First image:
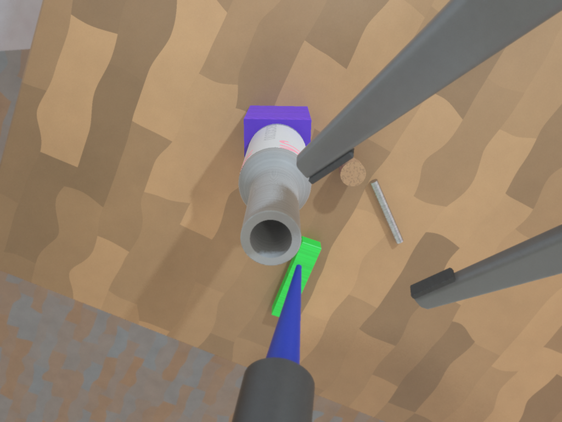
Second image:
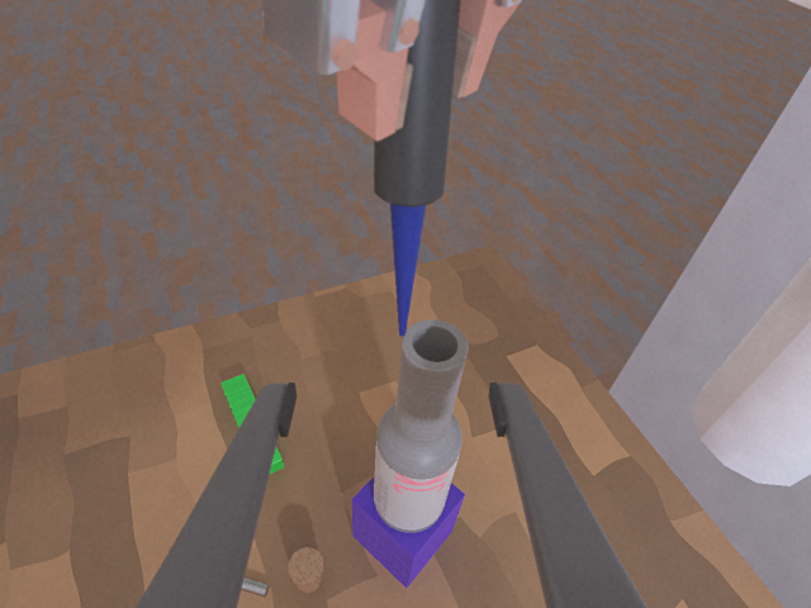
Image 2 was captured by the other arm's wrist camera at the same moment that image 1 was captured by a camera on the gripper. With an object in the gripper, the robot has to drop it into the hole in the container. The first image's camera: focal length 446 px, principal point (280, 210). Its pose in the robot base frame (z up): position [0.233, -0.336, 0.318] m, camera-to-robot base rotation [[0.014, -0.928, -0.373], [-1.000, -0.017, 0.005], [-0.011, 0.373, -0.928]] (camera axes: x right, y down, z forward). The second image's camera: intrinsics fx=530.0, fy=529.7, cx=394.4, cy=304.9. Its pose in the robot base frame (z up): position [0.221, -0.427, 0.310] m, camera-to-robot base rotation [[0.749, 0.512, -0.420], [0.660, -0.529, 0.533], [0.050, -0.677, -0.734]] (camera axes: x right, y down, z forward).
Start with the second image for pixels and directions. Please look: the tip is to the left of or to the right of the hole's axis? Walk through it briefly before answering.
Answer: Tip at (402, 334), hole at (435, 343)
Gap along the axis ≈ 8.2 mm
Pushed straight in, it lands at (400, 350)
Its miss has a component of 33.2 px to the left
Scale that way ≈ 3.07 px/mm
Offset = 33.2 / 3.07 = 10.8 mm
So: Left
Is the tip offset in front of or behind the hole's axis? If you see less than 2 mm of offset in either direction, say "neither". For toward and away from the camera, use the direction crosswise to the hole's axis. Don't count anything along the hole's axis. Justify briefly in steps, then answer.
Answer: The second image: tip at (402, 334), hole at (435, 343)
The first image: tip at (298, 266), hole at (270, 239)
Let g be the gap along the axis, d the offset away from the second image's camera, and s the offset to the right in the second image
s ≈ -10.8 mm
In the second image it looks 1.1 mm out along the axis: 0.63 g + 0.77 d + 0.04 s = 1.1
In the first image it looks 10.3 mm across the axis (right is positive): -0.8 d - 0.6 s = 10.3
Solving: g = 8.3 mm, d = -4.8 mm
So: In front
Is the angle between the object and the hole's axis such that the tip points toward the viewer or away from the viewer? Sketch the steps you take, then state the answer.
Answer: If it were straight, the object would be seen about 40° from end-on
It's seen about 50° from end-on
Its tail end leans 50 - 40 = 10° away from the viewer, so its tip points toward the viewer
So: Toward
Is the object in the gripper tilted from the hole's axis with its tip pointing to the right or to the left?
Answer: Right
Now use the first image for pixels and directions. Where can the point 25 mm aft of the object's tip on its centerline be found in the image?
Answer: (290, 317)
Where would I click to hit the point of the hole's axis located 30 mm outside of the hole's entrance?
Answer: (267, 283)
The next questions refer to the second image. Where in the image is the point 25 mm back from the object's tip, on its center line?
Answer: (405, 266)
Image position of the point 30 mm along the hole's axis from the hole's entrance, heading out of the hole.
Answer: (446, 278)
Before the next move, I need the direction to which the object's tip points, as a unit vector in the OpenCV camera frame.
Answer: [-0.03, 0.80, 0.60]
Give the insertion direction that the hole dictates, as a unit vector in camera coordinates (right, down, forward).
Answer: [-0.05, 0.68, 0.73]
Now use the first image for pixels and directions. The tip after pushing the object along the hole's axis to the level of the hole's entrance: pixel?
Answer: (298, 255)
